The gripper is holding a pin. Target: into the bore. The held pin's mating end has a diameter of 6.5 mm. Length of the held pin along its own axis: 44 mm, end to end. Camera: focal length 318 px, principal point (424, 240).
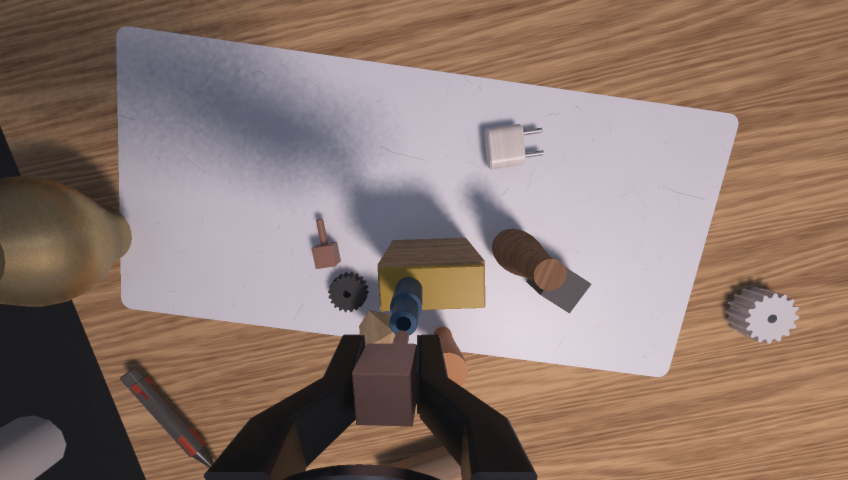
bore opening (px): (403, 323)
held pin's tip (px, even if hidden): (402, 336)
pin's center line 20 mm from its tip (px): (394, 360)
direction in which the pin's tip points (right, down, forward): [0.08, -0.16, 0.98]
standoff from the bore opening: 0.83 cm
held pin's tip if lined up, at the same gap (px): (402, 331)
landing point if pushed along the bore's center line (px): (403, 328)
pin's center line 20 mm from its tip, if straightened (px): (398, 360)

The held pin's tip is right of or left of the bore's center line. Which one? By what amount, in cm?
0.04 cm right

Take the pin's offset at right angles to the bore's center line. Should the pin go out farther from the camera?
No

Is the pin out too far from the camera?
Yes
